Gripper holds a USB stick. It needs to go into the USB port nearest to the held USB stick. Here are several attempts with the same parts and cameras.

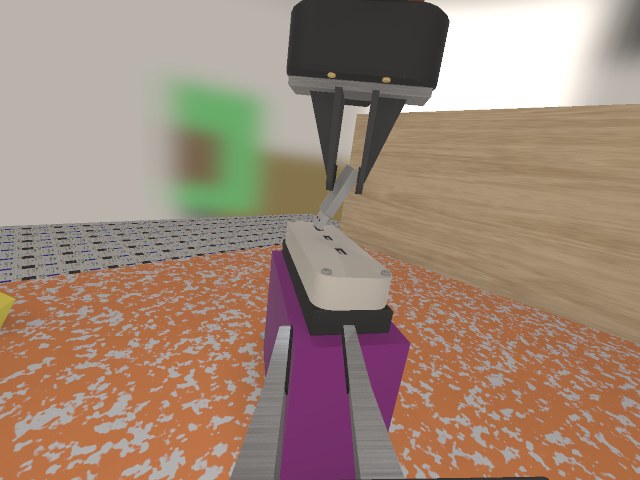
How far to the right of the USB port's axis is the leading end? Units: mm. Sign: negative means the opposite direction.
-9.7
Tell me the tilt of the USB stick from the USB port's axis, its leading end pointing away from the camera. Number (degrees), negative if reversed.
1
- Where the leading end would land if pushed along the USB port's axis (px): (315, 235)

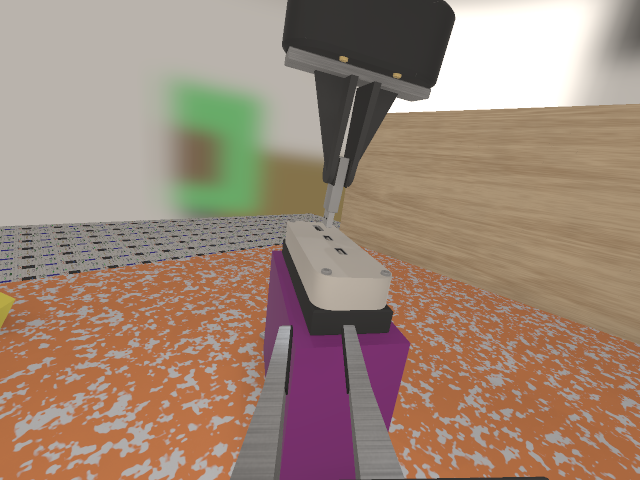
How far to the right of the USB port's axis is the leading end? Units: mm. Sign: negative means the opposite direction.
-2.2
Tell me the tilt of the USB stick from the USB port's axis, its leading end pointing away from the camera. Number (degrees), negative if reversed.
4
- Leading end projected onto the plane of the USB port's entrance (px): (325, 238)

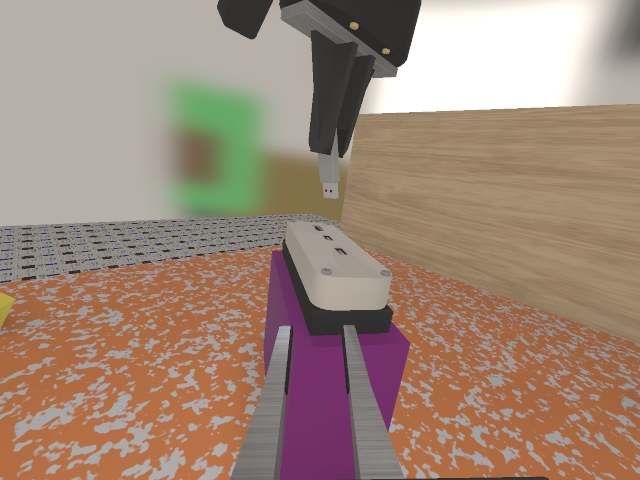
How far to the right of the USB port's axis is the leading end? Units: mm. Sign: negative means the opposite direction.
-1.8
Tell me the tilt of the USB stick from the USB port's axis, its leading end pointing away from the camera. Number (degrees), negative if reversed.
6
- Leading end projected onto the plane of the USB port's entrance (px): (325, 235)

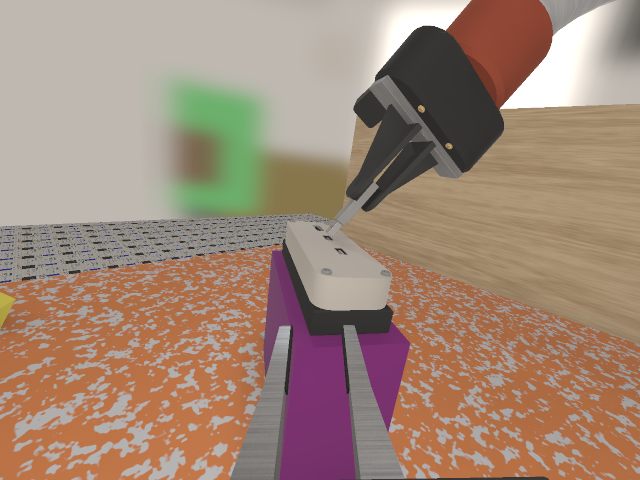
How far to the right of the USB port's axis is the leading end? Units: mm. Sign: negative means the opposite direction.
0.1
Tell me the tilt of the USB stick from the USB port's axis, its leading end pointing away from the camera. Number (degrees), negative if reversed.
-11
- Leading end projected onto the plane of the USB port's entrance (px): (327, 238)

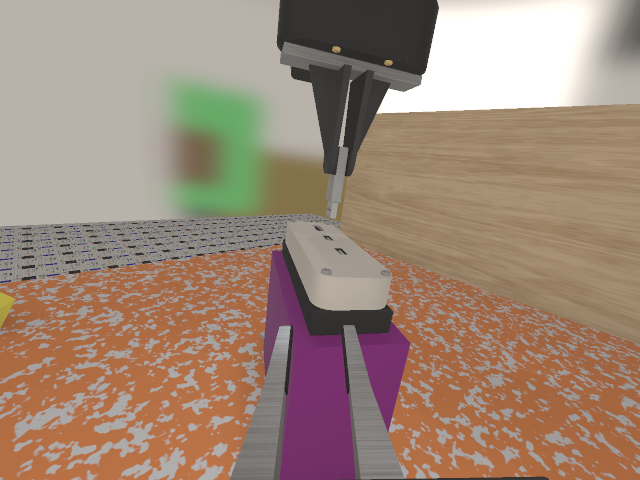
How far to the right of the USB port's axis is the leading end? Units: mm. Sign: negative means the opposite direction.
0.0
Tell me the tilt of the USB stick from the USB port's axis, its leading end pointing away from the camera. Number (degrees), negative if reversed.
0
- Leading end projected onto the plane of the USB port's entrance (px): (327, 237)

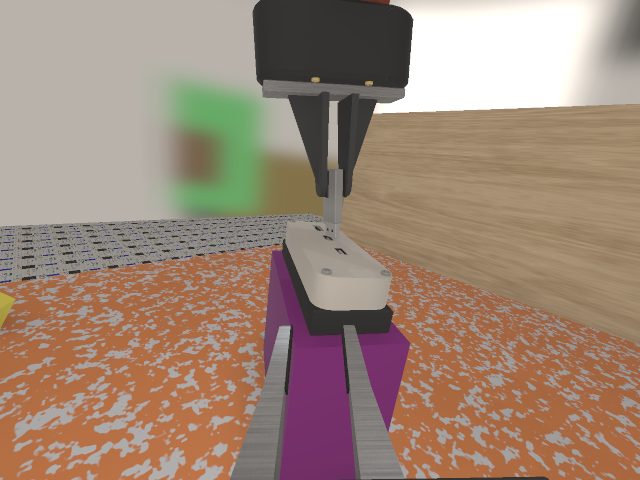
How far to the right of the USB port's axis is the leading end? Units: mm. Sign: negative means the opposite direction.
3.3
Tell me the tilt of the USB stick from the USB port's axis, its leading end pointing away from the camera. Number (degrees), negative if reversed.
2
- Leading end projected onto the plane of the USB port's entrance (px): (331, 238)

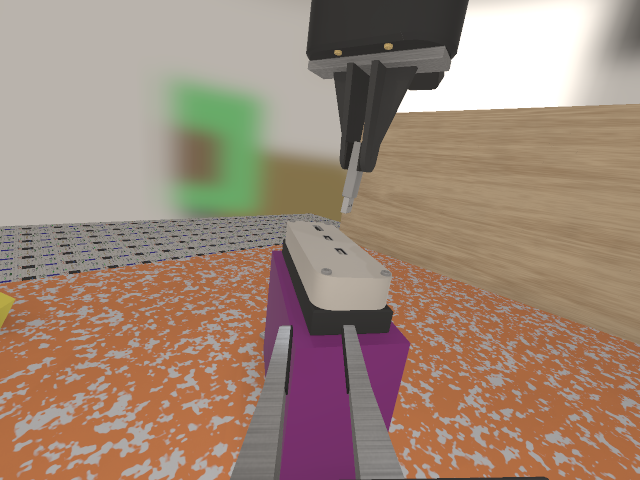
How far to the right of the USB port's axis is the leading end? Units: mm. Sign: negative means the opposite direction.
10.8
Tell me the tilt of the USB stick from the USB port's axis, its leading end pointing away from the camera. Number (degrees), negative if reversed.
1
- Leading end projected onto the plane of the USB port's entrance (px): (341, 238)
